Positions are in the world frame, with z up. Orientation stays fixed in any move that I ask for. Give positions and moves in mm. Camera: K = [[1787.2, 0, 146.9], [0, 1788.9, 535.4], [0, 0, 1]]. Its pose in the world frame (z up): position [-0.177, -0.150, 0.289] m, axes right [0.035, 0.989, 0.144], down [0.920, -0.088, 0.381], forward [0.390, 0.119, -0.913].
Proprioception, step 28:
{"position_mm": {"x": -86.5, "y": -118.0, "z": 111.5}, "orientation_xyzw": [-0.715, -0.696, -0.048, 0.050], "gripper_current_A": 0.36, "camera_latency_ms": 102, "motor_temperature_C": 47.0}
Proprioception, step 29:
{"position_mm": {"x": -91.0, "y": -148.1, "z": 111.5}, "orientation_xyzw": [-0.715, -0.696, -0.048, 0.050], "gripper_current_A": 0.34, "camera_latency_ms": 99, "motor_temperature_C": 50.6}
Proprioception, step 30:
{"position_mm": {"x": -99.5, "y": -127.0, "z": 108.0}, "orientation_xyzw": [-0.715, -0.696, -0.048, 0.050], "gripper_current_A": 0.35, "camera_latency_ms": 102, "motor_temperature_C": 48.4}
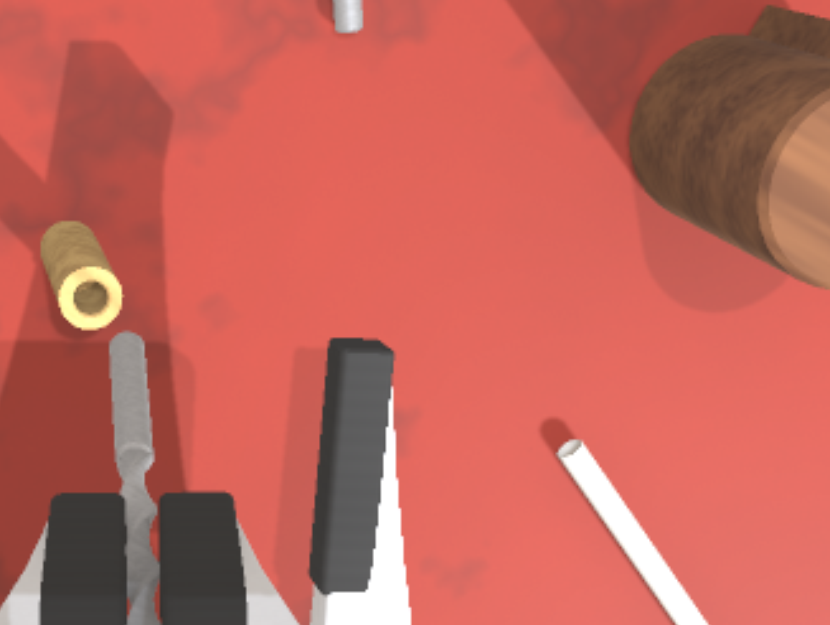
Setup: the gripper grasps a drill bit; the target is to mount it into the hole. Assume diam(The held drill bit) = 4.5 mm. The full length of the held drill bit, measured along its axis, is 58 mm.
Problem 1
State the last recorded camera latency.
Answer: 102 ms

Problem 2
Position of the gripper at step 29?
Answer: {"x": -91.0, "y": -148.1, "z": 111.5}

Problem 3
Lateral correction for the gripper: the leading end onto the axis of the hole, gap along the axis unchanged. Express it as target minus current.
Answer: {"x": 3.7, "y": -0.5, "z": 0.0}
